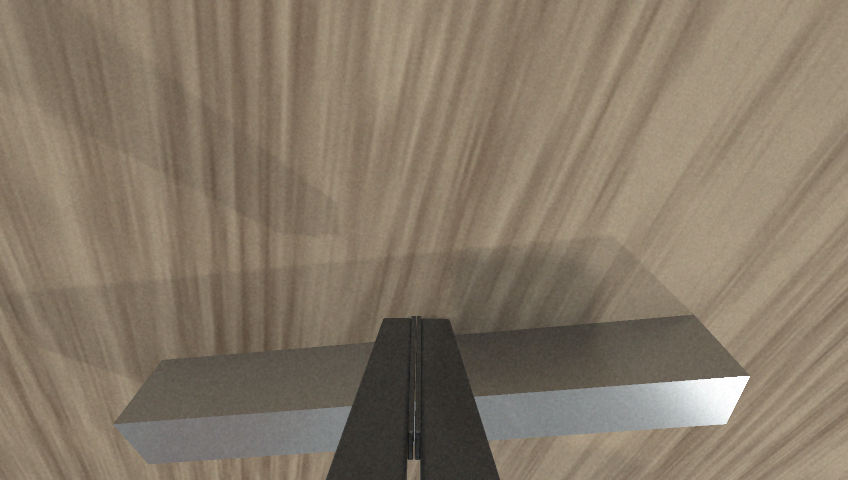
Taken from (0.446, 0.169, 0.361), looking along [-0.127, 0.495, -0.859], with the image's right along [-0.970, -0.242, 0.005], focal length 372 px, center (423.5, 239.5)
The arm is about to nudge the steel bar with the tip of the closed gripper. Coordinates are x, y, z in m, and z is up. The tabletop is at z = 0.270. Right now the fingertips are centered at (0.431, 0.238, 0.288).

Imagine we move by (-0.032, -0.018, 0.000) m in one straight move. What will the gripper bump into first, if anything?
Nothing
